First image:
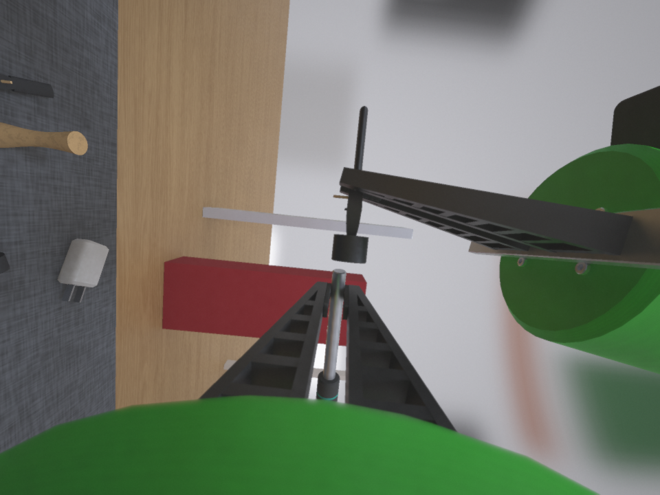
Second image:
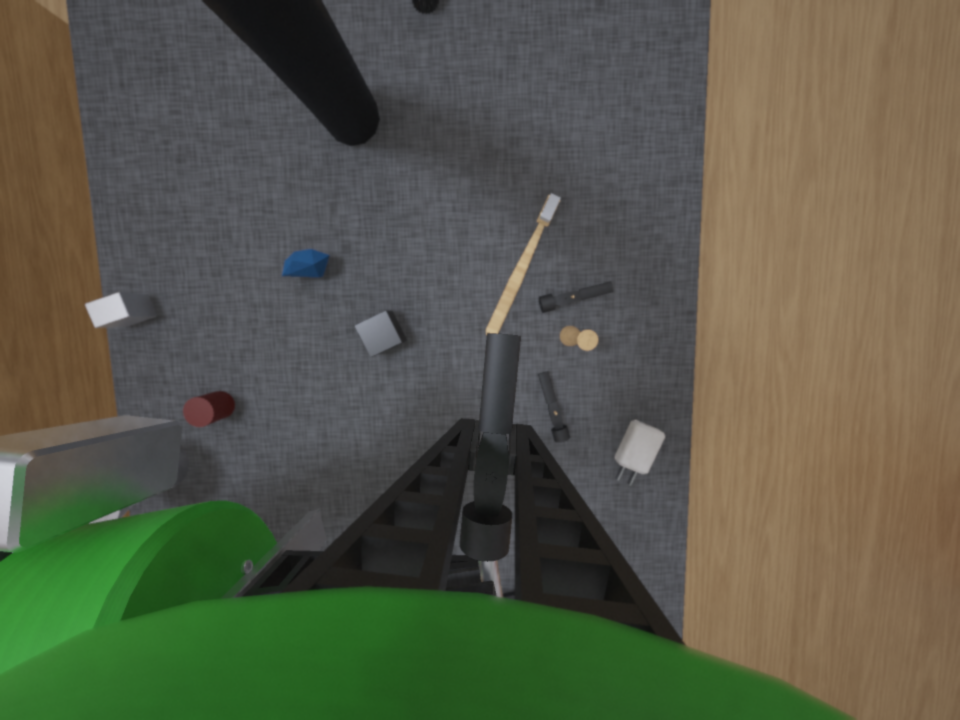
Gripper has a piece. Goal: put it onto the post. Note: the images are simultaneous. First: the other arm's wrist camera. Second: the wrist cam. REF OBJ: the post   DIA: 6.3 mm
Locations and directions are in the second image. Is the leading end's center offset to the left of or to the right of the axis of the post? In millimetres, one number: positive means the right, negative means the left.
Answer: 0

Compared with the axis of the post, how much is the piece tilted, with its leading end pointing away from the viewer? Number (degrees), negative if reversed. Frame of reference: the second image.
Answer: 2

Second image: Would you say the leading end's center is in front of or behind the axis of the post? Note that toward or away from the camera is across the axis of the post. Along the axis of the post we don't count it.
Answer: in front

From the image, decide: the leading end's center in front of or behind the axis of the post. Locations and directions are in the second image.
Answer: in front

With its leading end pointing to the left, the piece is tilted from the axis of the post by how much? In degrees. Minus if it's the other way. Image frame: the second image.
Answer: 13

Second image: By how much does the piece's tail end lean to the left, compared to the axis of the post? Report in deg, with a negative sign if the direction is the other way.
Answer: -13
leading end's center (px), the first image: (348, 261)
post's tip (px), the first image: (339, 270)
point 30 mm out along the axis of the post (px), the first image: (346, 204)
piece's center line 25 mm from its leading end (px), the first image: (354, 205)
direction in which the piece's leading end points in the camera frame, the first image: [-0.10, 0.99, 0.02]
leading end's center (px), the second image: (484, 546)
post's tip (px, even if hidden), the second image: (486, 554)
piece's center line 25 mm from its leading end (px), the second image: (491, 470)
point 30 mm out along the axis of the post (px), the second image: (473, 465)
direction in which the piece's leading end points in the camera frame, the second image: [-0.09, 0.99, 0.11]
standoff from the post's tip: 5 mm
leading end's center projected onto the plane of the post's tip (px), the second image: (486, 561)
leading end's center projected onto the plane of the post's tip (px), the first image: (347, 271)
